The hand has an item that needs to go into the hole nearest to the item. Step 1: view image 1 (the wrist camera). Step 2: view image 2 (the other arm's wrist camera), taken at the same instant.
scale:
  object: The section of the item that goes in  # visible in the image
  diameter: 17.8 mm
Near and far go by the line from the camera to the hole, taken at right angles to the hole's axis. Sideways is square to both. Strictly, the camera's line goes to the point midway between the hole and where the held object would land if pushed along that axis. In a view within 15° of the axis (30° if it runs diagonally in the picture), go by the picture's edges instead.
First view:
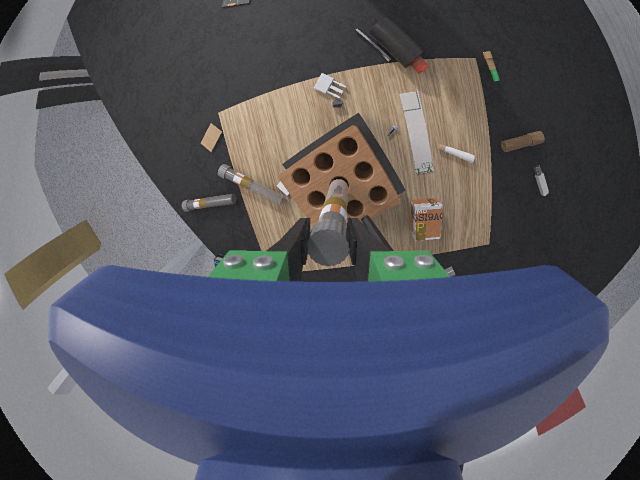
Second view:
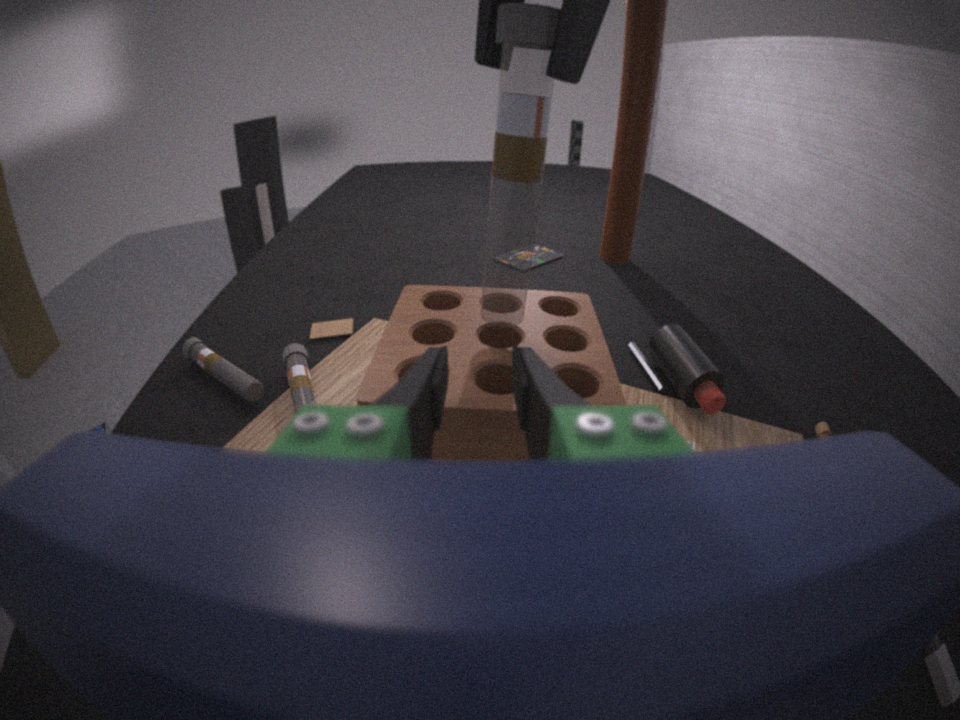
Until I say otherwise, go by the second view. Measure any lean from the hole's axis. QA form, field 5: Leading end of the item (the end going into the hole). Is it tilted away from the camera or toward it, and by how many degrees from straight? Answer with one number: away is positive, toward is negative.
2°
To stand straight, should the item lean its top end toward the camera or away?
away
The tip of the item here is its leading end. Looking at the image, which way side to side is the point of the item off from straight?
Left
